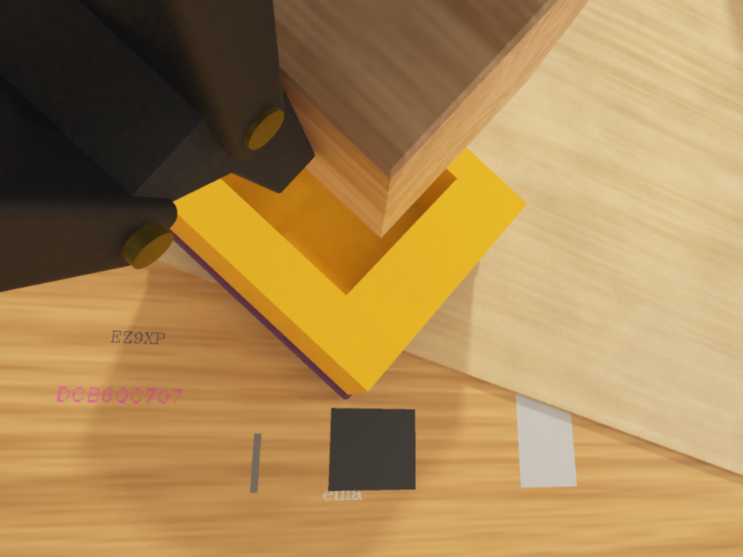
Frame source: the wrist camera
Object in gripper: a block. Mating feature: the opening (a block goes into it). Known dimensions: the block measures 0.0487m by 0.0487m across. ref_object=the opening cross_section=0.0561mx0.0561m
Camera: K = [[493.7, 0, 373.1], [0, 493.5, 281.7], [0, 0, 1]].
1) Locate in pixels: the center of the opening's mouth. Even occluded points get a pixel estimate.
(340, 173)

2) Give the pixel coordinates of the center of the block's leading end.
(375, 89)

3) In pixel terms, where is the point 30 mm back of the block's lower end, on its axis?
(376, 19)

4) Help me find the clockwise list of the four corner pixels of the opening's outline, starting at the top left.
(208, 166), (334, 64), (457, 178), (346, 295)

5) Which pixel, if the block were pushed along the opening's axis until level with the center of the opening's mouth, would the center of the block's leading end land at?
(342, 175)

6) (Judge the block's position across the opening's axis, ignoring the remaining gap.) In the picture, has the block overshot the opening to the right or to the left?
It has overshot to the right.

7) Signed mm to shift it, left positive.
1.2 mm

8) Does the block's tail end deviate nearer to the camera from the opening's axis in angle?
Yes

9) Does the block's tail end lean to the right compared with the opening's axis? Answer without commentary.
No

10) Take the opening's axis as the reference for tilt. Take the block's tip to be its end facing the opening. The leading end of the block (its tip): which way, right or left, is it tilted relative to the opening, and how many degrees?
Right, 7.8°
